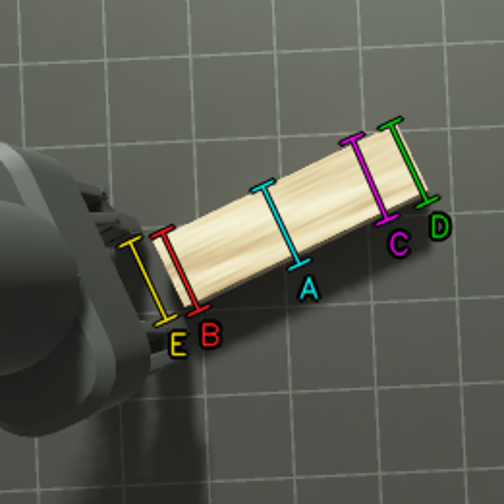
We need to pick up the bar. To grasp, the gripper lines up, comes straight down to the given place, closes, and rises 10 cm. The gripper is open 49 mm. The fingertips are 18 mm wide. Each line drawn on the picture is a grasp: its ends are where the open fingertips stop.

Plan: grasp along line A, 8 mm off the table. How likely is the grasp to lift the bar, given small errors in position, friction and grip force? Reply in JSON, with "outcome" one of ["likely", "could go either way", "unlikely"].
{"outcome": "likely"}
